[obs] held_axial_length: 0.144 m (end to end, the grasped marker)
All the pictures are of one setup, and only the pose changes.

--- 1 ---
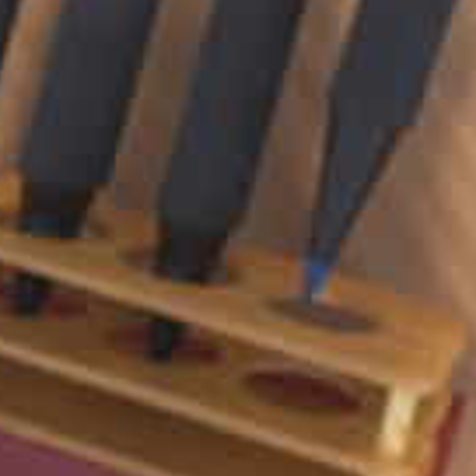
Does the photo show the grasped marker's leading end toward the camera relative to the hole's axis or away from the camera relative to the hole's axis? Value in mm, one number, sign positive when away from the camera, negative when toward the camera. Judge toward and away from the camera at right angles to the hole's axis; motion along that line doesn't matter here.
-7.6
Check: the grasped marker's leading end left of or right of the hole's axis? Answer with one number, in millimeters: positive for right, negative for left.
-3.7
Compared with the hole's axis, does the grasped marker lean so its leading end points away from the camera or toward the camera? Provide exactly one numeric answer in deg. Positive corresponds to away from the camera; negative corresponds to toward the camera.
1
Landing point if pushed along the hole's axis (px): (301, 316)

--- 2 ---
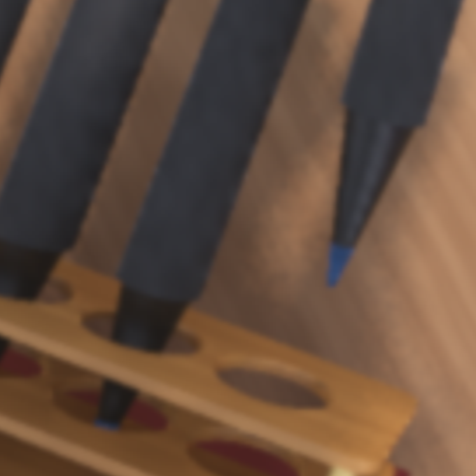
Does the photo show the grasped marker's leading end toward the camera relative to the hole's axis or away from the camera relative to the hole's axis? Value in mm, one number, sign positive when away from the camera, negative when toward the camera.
-0.8
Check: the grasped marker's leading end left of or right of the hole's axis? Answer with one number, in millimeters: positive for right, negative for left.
4.0
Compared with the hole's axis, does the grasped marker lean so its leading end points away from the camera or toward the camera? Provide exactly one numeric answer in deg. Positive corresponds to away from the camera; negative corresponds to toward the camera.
12
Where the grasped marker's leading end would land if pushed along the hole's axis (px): (293, 388)

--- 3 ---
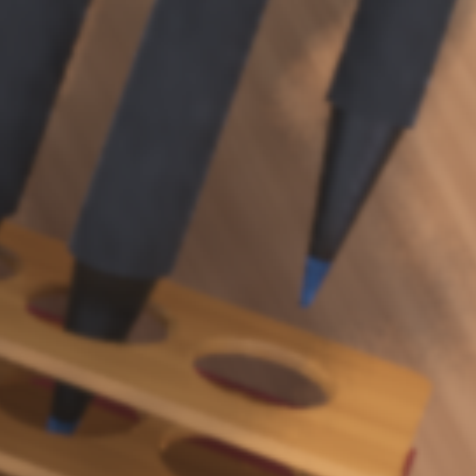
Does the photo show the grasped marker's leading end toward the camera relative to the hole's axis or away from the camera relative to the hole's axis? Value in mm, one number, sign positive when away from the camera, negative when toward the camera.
15.2
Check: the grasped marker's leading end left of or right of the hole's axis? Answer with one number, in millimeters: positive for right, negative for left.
2.6
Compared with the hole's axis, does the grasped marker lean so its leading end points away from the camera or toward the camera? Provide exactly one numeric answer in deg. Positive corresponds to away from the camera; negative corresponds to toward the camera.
0
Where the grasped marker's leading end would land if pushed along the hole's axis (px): (290, 344)

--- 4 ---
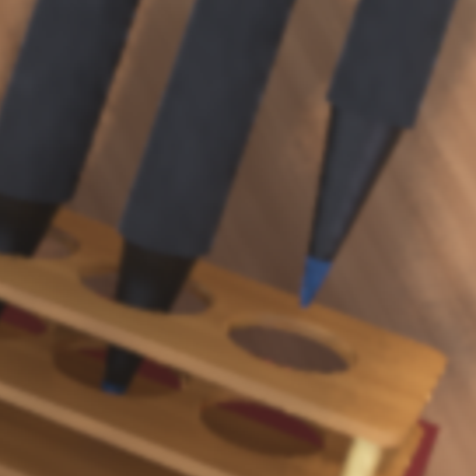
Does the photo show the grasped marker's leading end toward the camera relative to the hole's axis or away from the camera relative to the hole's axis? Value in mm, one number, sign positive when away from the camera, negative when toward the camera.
0.0
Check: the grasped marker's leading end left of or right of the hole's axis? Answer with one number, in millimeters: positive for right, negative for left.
0.0
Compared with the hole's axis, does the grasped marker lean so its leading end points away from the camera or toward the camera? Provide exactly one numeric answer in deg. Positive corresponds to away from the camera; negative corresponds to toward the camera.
0
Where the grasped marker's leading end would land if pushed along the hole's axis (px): (291, 341)

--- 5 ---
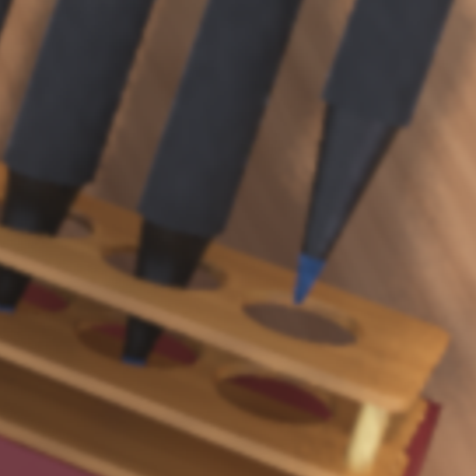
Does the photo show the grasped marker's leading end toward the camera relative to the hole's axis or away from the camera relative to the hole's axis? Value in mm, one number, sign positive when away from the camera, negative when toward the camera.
-8.0
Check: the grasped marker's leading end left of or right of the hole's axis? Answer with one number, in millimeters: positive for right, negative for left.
-1.7
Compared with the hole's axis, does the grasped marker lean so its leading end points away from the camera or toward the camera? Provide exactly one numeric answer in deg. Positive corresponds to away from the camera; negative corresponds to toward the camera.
0
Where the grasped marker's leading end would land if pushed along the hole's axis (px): (288, 328)

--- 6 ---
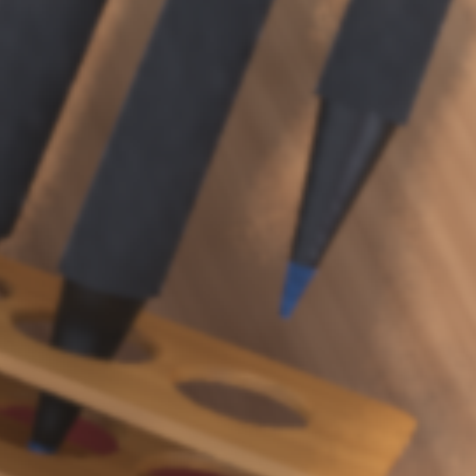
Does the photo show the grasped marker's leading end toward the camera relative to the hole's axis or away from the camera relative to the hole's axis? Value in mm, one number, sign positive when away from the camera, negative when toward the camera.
2.5
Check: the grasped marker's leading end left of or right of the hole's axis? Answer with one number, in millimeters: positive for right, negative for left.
1.3
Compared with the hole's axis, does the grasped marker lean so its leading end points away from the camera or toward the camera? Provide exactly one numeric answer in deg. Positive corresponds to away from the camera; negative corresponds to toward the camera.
0
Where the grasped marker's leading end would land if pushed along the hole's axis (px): (255, 393)

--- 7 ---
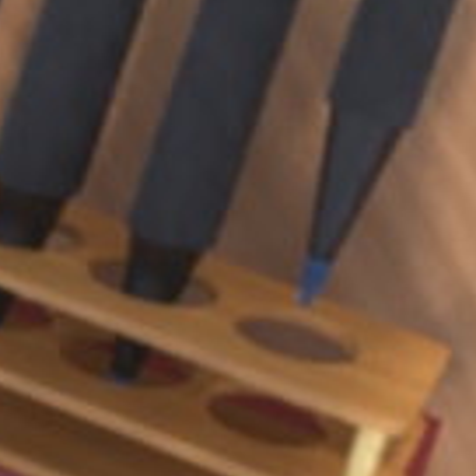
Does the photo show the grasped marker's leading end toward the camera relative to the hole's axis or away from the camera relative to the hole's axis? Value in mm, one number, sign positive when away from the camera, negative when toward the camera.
-2.1
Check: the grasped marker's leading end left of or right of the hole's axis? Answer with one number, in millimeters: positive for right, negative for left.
-0.4
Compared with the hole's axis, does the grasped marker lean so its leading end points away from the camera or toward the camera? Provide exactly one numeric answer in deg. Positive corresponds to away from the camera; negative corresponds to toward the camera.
0
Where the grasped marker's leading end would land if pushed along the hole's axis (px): (293, 337)

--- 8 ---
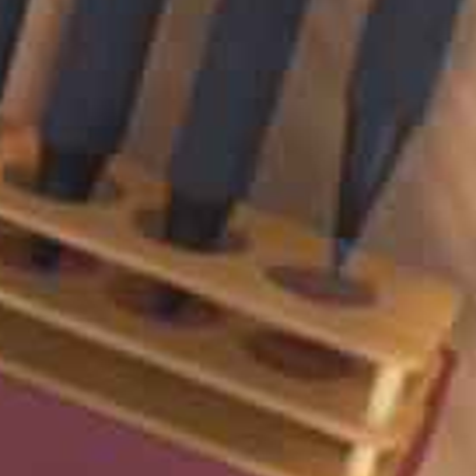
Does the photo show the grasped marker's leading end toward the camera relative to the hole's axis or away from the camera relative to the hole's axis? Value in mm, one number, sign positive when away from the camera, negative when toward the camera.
2.1
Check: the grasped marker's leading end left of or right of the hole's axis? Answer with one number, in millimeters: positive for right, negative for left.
1.8
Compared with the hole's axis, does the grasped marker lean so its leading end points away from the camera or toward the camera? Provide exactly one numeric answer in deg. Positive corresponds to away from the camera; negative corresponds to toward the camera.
6
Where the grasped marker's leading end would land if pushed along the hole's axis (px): (333, 277)
